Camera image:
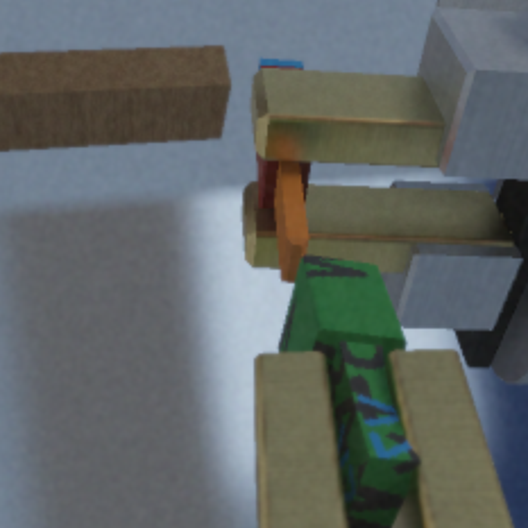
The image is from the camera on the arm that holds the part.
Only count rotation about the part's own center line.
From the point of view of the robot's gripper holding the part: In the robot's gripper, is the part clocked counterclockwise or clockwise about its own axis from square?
clockwise
